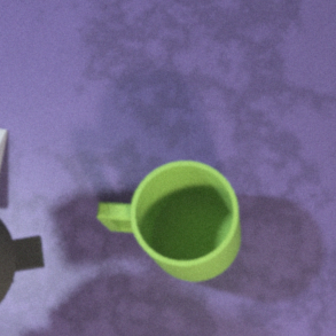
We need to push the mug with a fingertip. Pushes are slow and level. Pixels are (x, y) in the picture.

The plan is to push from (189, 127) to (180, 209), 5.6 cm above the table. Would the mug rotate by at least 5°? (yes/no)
no
